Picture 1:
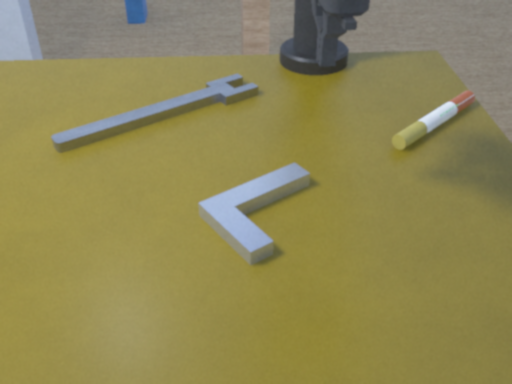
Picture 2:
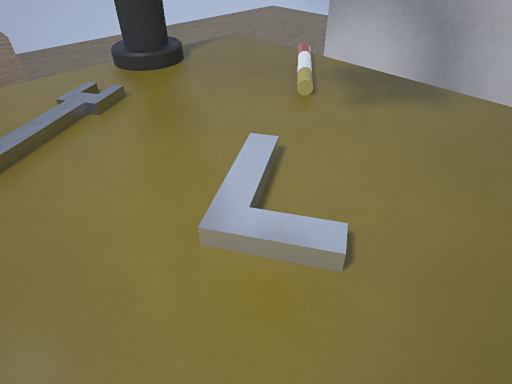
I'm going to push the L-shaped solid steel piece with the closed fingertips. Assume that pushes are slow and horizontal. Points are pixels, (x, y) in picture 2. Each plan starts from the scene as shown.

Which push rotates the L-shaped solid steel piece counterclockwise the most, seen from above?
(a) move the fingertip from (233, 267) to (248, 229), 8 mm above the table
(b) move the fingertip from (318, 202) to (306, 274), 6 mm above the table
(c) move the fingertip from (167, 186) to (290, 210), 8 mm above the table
(c)

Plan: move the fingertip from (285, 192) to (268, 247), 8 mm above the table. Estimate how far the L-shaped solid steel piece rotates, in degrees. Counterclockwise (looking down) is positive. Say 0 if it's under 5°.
-18

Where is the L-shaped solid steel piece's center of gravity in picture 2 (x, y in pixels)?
(259, 198)

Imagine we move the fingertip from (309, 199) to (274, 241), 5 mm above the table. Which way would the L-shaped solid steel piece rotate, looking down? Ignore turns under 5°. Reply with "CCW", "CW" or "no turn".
CW

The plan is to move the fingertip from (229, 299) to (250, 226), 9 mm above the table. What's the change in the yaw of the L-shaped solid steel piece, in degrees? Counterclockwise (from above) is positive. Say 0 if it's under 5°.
0

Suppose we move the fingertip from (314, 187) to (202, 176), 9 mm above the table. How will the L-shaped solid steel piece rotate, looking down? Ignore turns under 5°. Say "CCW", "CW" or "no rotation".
CCW
